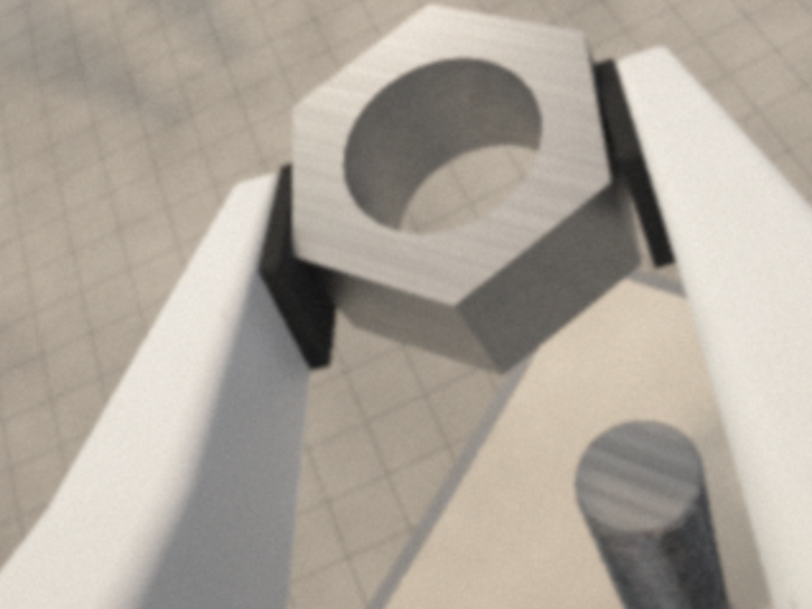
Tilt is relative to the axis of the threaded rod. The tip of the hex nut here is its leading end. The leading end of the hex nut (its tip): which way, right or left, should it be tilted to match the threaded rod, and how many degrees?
Left, 4°
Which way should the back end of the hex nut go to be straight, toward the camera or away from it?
Away from the camera, by 4°.
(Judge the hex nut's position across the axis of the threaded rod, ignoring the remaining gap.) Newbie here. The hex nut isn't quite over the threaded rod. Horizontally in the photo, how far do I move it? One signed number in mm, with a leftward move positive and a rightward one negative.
-7.0 mm
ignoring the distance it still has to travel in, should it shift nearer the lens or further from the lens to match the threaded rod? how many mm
nearer the lens, 5.7 mm
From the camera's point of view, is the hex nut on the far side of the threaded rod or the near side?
The far side
